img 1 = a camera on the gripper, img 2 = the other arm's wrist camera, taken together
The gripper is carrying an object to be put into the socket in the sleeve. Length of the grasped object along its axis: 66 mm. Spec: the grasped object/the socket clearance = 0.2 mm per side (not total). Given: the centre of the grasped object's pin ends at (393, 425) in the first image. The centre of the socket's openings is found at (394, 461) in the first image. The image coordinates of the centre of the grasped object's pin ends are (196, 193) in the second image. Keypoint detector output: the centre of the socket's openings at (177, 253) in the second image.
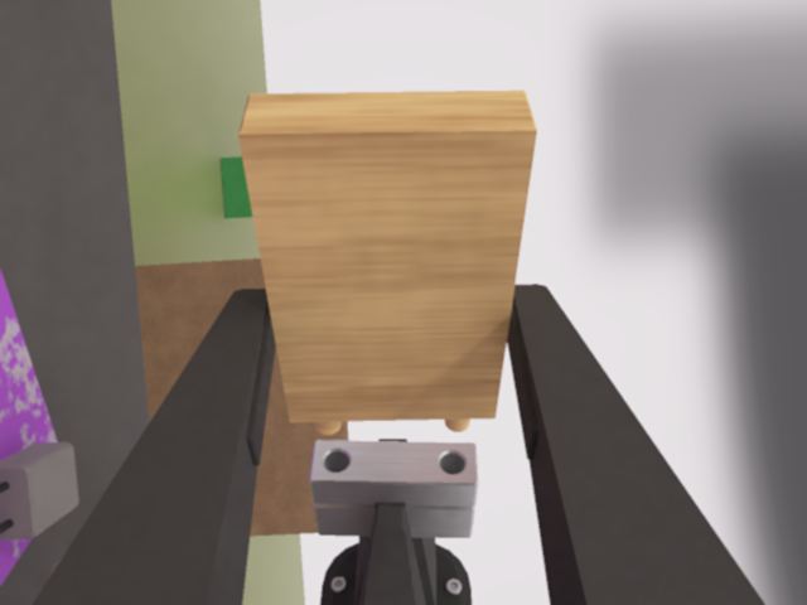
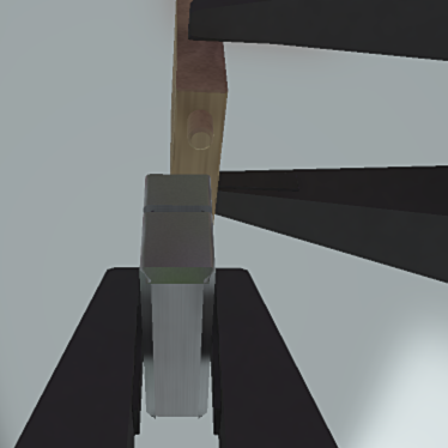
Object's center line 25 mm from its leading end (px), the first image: (391, 334)
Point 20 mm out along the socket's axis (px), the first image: (393, 402)
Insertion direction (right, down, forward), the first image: [0.00, 0.72, 0.70]
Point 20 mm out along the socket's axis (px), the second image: (177, 186)
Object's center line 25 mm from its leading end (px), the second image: (194, 125)
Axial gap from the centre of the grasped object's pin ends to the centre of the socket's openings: 17.6 mm
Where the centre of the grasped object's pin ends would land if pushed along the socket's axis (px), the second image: (197, 253)
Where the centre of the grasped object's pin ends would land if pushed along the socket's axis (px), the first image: (393, 476)
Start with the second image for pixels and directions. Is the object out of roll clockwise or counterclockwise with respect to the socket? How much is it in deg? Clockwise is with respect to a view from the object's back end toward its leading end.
3° counterclockwise
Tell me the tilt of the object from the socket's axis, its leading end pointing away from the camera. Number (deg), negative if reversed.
0
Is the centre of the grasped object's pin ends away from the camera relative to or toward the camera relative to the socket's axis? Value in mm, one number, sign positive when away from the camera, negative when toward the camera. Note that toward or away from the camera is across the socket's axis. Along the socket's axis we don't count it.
0.1
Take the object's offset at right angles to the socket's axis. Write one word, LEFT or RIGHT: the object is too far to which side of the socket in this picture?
RIGHT
